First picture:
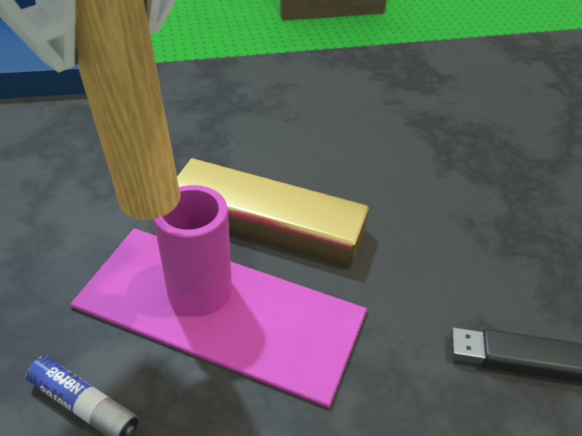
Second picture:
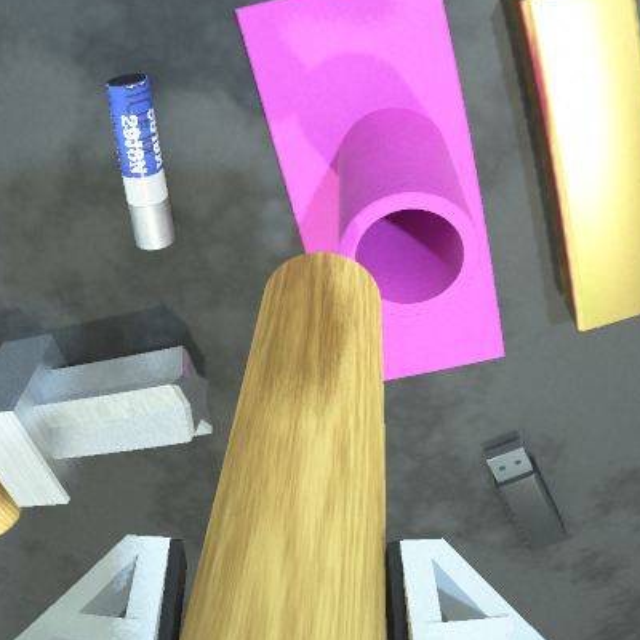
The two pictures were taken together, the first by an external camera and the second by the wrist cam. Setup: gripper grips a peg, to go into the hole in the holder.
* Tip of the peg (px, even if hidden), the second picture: x=322, y=299
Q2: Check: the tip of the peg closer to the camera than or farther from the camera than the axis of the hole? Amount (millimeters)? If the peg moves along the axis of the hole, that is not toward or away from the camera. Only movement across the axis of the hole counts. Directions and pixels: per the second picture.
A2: Closer, 2.2 mm
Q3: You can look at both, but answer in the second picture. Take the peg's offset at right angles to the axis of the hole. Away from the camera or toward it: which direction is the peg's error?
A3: Toward the camera.
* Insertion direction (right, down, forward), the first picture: [-0.04, 0.70, 0.71]
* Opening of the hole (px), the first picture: x=190, y=209
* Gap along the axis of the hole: 15.5 mm
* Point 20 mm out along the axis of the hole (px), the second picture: x=419, y=319
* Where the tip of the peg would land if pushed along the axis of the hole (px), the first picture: x=156, y=233
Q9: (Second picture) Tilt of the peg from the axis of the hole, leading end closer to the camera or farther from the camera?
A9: Farther
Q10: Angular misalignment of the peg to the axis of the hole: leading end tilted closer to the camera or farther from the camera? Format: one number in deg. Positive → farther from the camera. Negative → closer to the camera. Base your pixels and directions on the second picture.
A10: 1.8
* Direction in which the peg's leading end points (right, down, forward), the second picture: [0.11, -0.33, 0.94]
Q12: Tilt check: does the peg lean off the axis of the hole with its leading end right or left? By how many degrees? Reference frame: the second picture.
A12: Right, 1.5 degrees
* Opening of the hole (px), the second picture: x=409, y=258
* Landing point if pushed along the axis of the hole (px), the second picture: x=324, y=253
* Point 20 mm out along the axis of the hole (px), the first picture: x=185, y=167
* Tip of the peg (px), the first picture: x=150, y=201
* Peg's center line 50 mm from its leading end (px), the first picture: x=118, y=67
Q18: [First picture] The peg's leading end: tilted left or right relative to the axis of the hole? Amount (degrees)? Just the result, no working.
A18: Right, 2.3 degrees
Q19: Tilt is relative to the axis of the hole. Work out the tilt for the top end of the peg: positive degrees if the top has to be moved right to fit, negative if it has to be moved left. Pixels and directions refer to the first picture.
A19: +2.3°
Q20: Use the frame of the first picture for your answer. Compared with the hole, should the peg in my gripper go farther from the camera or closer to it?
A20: It should go farther from the camera.
